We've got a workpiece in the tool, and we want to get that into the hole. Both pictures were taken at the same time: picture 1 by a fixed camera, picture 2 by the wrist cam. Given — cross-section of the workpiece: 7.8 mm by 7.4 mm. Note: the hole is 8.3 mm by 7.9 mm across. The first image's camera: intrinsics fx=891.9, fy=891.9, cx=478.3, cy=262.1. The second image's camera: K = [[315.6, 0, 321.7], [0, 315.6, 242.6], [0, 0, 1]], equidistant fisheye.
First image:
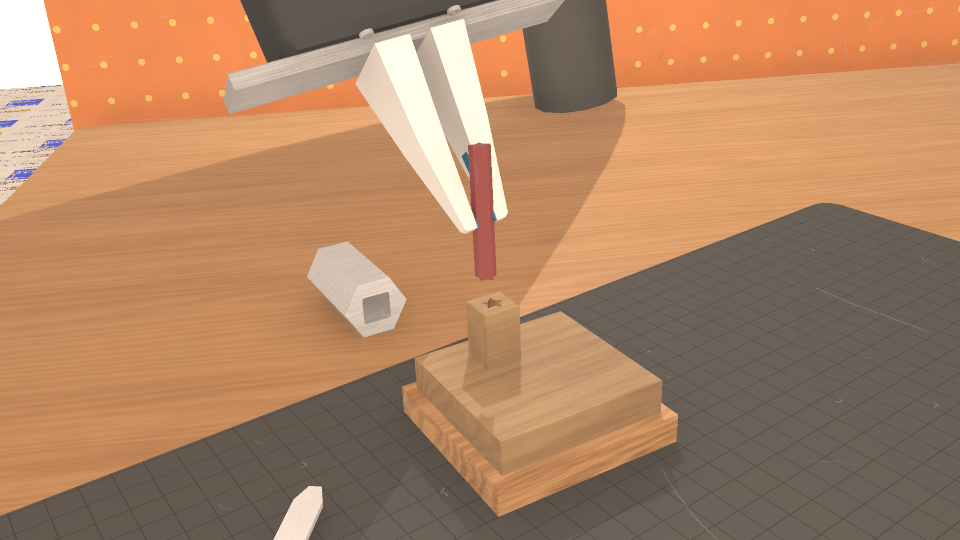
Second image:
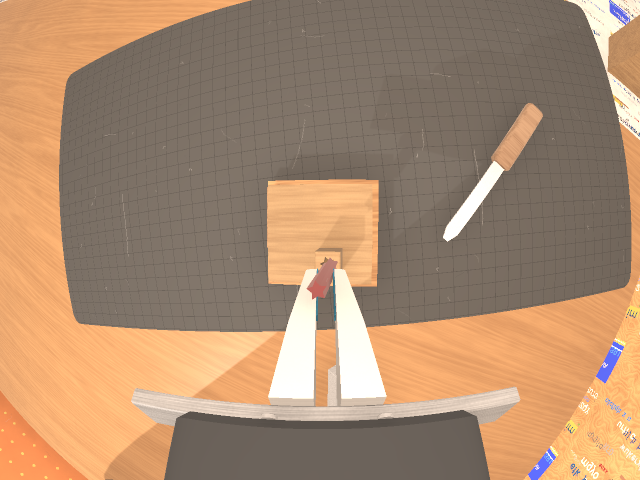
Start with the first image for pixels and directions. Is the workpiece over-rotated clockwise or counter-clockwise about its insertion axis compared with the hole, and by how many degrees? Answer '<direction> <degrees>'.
clockwise 9
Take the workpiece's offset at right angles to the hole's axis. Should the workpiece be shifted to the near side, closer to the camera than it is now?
No
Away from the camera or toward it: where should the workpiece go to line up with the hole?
Away from it
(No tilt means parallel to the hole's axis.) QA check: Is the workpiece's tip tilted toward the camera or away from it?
The tip is tilted 4° toward the camera.
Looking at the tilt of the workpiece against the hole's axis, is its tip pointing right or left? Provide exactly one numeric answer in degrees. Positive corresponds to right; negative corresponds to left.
1
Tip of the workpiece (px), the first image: (486, 277)
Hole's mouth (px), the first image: (492, 303)
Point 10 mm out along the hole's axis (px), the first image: (491, 278)
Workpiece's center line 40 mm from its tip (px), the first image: (480, 168)
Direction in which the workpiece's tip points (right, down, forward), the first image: [0.05, 0.93, 0.36]
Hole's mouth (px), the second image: (327, 264)
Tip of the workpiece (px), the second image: (331, 264)
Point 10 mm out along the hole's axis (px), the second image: (325, 266)
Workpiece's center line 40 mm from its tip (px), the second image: (320, 284)
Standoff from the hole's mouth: 12 mm
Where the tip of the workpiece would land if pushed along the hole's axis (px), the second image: (333, 261)
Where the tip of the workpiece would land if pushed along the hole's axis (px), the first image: (487, 306)
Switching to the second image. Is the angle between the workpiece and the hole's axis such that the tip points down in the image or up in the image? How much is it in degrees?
Up, 3°
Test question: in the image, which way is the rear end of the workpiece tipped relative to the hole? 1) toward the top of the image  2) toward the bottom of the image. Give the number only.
2
